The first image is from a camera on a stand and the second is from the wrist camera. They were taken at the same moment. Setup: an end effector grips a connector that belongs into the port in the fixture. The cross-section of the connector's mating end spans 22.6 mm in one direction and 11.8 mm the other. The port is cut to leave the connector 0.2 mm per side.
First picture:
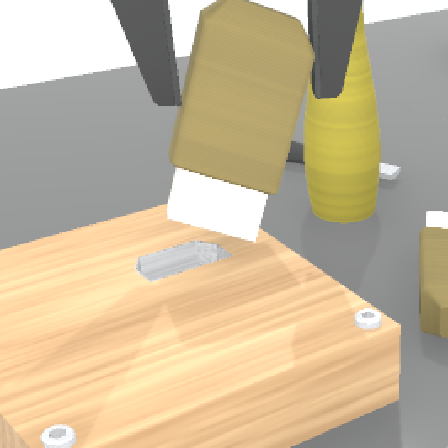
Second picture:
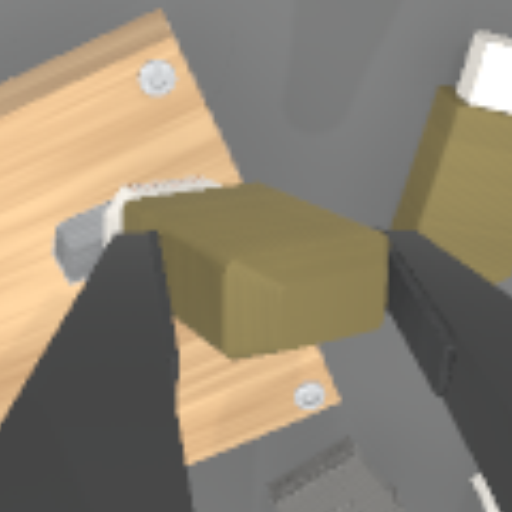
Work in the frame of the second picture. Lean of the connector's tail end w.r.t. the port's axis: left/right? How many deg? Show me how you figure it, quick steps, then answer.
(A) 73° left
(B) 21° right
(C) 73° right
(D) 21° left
Tip at [161, 212]
50 mm back along its center line: [316, 298]
If it were straight, that would be at [193, 369]
The difference has a component of 132.6 px right
At about 7.32 px/mm, that's 132.6 / 7.32 = 18.1 mm
Its tail end leans asin(18.1 / 50) = 21° that way, so its tip points left
So: B
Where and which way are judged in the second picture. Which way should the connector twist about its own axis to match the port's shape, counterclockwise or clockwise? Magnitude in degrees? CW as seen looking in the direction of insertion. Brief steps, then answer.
Across its tip, its midline runs from [161, 180] to [162, 243]
Matched to the port, that would run from [148, 185] to [175, 238]
So it's rolled about 27° clockwise
So: counterclockwise, 27°
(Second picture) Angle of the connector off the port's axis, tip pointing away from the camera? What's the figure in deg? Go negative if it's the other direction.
7
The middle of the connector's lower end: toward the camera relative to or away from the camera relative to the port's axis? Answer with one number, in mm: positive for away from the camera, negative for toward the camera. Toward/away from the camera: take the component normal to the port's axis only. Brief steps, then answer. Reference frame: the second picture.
The second picture: tip at [161, 212], port at [111, 234]
The first picture: tip at [209, 224], port at [179, 258]
Let g be the gap along the axis, d the offset away from the second picture's camera, and s the offset to the right in the second picture
s ≈ 9.7 mm
In the second picture it looks -3.1 mm out along the axis: 0.45 g + 0.89 d - 0.05 s = -3.1
In the first picture it looks 8.0 mm out along the axis: 0.89 g - 0.46 d + 0.07 s = 8.0
Solving: g = 5.3 mm, d = -5.6 mm
So: -5.6
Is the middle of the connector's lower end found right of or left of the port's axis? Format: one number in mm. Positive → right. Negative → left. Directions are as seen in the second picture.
9.7
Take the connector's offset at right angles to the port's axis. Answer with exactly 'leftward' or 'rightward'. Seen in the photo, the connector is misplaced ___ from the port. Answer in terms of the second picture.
rightward
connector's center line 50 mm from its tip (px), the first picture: [259, 26]
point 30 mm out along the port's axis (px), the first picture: [164, 144]
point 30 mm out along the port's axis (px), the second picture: [118, 317]
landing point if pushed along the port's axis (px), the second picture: [159, 199]
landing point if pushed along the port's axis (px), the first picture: [212, 243]
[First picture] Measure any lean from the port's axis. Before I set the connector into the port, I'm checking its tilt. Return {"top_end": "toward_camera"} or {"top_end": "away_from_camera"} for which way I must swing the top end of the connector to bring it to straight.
{"top_end": "toward_camera"}
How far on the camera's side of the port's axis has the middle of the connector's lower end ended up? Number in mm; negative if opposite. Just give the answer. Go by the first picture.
-7.1
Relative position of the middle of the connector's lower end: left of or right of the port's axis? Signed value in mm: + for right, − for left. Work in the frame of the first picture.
8.7
